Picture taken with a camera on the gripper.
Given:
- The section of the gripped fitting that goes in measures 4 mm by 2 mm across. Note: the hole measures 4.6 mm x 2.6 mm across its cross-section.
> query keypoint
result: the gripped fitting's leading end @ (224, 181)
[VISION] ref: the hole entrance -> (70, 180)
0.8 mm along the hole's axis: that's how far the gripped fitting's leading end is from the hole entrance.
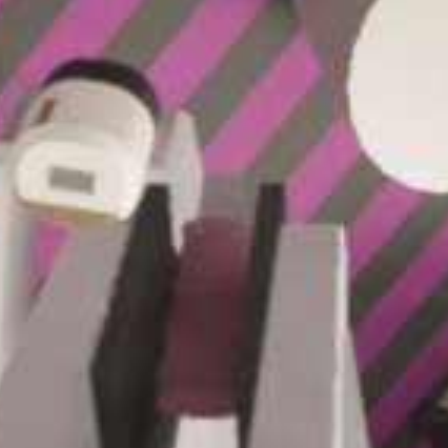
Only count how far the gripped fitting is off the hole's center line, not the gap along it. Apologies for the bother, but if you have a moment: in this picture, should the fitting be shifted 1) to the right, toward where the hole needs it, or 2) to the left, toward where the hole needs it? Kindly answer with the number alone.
2

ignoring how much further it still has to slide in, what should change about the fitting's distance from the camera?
make it farther

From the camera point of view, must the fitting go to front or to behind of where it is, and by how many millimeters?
To behind, 5.1 mm

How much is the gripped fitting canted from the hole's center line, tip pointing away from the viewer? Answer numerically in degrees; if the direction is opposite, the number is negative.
8

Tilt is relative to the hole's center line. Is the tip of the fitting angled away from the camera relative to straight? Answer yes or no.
yes

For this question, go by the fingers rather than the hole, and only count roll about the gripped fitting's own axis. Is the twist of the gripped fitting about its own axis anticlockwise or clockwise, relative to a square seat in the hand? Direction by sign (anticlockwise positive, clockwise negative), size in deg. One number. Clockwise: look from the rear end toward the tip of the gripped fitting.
-8

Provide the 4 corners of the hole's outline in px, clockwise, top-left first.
(46, 164), (96, 172), (93, 195), (45, 187)

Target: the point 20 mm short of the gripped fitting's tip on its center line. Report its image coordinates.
(213, 275)

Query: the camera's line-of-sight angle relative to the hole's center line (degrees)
32

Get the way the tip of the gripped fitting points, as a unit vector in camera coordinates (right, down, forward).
[-0.06, -0.42, 0.91]

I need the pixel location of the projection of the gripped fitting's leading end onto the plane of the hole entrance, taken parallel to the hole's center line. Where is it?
(225, 177)
